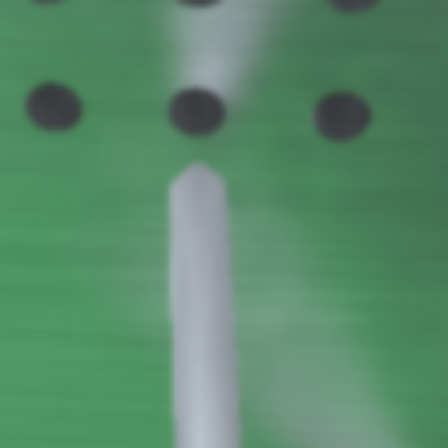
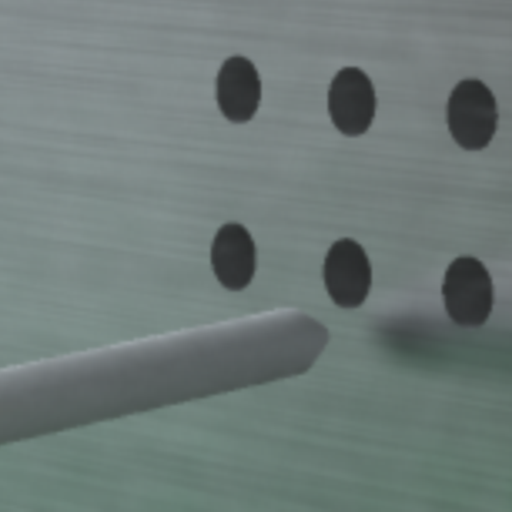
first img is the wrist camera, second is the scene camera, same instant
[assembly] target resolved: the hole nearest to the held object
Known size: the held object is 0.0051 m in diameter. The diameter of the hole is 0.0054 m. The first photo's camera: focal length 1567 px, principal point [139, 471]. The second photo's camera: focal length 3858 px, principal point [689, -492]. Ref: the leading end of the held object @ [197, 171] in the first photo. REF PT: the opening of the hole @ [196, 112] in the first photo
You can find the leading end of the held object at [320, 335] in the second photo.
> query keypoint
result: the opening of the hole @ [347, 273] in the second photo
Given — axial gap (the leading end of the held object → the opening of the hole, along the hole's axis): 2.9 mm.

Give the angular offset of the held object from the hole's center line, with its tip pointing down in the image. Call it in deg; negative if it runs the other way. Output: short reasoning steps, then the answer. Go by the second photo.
Tip at [320, 335]
20 mm back along its center line: [128, 378]
If it were straight, that would be at [115, 362]
The difference has a component of 17.4 px down in the image
At about 14.21 px/mm, that's 17.4 / 14.21 = 1.2 mm
Its back end leans asin(1.2 / 20) = 3° that way, so its tip points up in the image
So: -3
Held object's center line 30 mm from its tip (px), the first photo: [206, 416]
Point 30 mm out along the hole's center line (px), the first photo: [177, 336]
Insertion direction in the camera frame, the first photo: [0.07, -0.73, 0.68]
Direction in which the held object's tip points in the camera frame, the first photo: [0.00, -0.76, 0.65]
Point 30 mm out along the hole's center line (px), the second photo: [36, 310]
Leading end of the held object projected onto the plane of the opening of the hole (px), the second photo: [348, 331]
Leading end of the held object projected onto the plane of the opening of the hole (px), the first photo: [198, 152]
